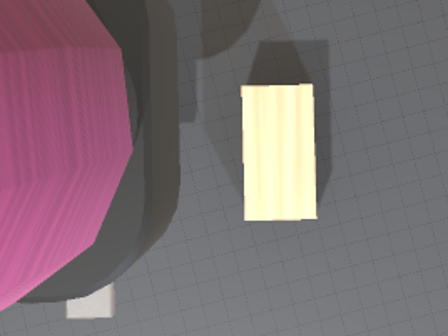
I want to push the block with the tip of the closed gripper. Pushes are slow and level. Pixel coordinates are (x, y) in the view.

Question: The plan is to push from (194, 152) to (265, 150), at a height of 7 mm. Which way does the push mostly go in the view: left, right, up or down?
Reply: right

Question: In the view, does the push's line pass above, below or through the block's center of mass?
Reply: Through it

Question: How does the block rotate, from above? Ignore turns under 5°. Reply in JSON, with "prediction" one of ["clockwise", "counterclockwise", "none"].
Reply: {"prediction": "none"}
